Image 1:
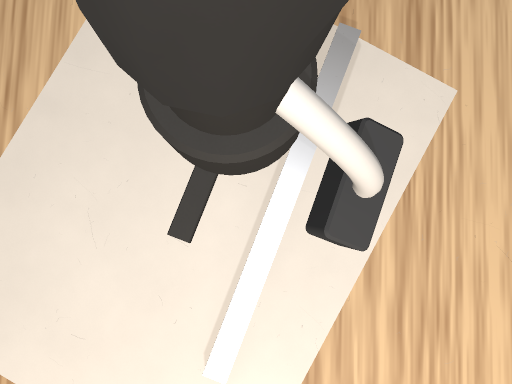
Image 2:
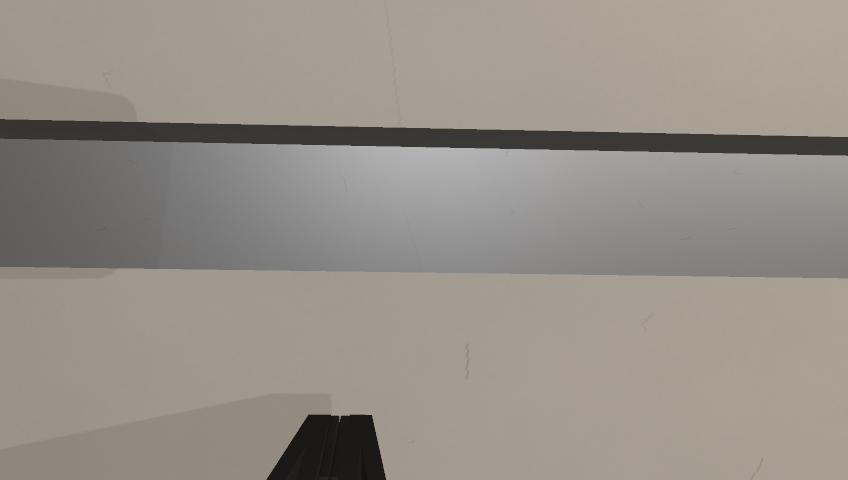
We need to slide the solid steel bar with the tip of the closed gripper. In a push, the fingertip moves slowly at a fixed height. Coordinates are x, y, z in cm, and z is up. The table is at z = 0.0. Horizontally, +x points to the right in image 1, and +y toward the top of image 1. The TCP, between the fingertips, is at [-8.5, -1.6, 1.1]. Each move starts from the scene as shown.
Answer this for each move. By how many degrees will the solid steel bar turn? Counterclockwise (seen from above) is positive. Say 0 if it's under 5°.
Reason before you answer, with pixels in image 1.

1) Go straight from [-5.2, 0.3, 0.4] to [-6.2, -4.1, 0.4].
Center of mass: [283, 197]
Path: [285, 129] to [272, 188]
Looking along the push, its line passes 0.9 cm right of the center of mass.
The fingertip meets that side 81° from head-on, so it slides along it, and the force ends up near the center of mass.
Answer: 0

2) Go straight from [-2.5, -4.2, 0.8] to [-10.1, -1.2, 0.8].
Center of mass: [283, 197]
Path: [324, 188] to [220, 148]
Looking along the push, its line passes 1.7 cm right of the center of mass.
Pushing on the right turns it counterclockwise.
Answer: 28
